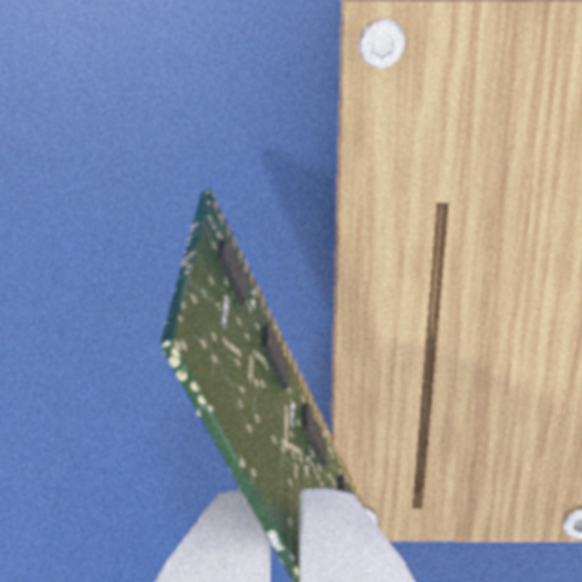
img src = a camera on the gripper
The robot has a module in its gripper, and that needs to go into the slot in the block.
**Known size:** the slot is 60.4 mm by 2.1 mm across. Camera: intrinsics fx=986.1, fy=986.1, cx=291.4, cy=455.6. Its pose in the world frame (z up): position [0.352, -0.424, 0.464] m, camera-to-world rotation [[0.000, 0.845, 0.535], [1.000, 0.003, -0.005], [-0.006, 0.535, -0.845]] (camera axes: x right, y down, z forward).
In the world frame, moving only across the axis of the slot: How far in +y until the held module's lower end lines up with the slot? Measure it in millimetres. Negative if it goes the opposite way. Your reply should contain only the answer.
+24

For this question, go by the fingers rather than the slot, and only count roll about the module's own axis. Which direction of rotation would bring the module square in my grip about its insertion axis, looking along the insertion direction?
Clockwise

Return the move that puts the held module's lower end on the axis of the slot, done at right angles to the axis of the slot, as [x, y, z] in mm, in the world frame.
[10.1, 24.4, 0.0]

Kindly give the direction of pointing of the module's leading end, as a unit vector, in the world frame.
[0.00, 0.00, -1.00]

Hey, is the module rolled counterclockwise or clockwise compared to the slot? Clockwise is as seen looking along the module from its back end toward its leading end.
counterclockwise

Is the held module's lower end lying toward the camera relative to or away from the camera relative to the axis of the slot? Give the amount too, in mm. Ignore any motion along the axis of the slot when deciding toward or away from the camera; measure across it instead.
toward, 14 mm

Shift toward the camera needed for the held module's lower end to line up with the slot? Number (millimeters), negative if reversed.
-14

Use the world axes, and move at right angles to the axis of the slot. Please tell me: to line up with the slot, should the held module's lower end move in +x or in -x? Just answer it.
+x

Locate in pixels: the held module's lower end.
(290, 362)

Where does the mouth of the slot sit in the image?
(428, 369)

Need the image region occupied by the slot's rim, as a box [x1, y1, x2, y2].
[412, 205, 449, 506]

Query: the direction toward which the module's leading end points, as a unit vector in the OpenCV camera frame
[0.01, -0.54, 0.84]

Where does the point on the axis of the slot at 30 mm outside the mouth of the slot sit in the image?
(451, 461)

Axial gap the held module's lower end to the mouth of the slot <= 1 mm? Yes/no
no

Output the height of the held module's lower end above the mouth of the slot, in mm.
17 mm

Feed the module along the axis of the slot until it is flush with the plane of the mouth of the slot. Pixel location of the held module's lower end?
(291, 316)

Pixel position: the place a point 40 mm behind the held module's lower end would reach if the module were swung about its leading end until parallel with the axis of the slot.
(288, 511)
